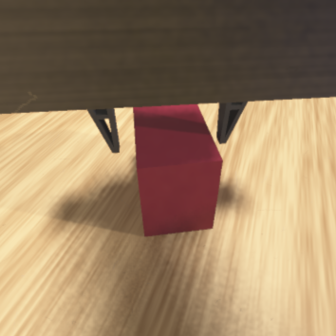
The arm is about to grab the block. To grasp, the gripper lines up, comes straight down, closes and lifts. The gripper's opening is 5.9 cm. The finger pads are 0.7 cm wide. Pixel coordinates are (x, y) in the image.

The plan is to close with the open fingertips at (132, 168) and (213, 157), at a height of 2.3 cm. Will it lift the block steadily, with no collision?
Yes.
